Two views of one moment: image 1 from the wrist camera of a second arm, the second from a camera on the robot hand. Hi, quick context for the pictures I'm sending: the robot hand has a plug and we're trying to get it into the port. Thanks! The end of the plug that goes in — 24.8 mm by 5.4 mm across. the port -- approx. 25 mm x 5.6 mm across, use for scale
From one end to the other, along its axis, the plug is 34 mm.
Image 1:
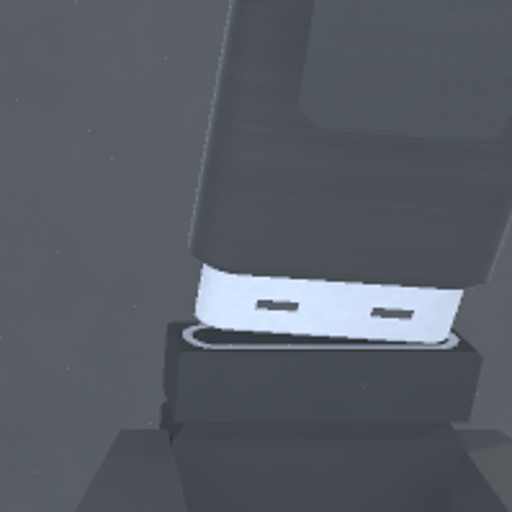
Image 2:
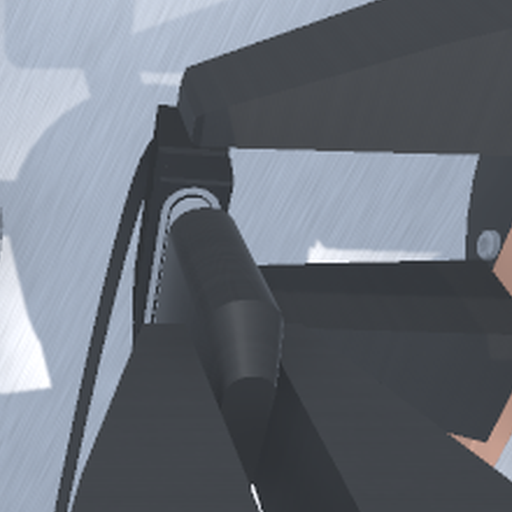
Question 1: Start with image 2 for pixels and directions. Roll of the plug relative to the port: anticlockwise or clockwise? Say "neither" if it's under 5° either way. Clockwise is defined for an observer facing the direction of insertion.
neither
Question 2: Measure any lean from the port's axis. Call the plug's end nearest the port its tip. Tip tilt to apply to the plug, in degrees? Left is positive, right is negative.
-9°
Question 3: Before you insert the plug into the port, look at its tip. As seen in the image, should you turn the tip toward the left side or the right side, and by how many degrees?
The right side, 9 degrees
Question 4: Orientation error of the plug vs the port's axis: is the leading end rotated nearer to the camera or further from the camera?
further
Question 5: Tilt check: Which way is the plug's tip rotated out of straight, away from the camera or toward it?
The tip is rotated 3° away from the camera.
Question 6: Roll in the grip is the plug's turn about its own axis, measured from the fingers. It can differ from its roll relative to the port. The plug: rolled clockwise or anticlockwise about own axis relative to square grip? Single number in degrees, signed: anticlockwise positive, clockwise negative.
0
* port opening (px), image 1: (319, 336)
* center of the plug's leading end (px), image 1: (320, 324)
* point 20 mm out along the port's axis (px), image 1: (350, 119)
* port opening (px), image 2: (179, 277)
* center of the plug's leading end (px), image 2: (179, 282)
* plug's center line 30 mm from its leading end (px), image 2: (228, 420)
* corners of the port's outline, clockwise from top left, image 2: (171, 194), (216, 197), (185, 351), (146, 347)
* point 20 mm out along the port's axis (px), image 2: (183, 369)
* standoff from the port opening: 1 mm
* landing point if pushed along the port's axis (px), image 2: (179, 277)
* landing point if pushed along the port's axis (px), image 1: (319, 336)
